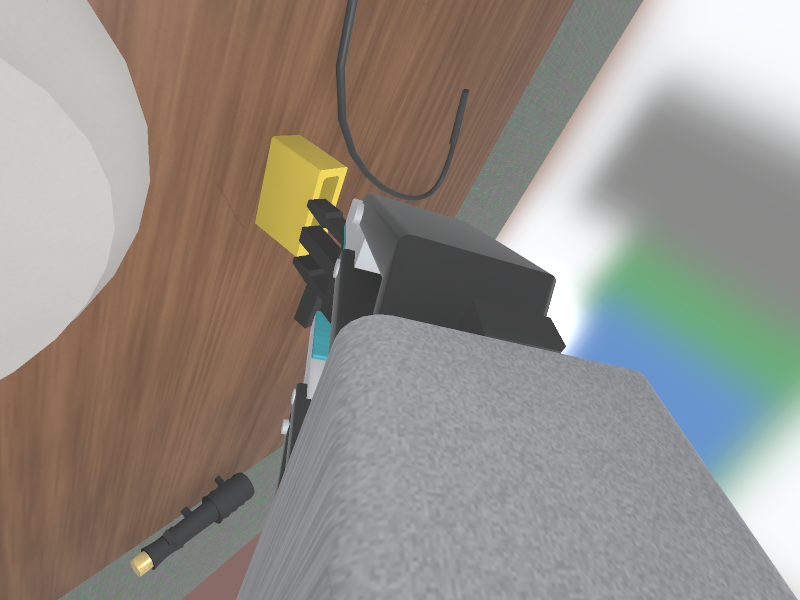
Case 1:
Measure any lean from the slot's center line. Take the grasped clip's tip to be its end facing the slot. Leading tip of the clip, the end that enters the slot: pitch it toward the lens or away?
Toward the lens
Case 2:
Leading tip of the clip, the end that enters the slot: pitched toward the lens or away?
Away
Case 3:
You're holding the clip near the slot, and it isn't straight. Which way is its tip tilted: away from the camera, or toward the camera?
away
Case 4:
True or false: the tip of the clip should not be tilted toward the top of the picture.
True
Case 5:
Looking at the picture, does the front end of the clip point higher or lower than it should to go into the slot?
higher
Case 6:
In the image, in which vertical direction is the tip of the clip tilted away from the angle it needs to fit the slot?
Up
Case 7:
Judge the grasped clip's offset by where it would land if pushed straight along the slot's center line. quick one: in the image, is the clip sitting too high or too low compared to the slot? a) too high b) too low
b
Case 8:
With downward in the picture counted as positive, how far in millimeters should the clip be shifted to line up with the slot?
-8.1 mm
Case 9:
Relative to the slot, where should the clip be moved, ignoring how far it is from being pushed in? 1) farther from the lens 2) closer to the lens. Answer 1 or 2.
1
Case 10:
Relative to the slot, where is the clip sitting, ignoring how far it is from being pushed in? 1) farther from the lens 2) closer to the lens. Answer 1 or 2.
2
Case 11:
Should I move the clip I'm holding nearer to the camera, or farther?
I should move it farther.
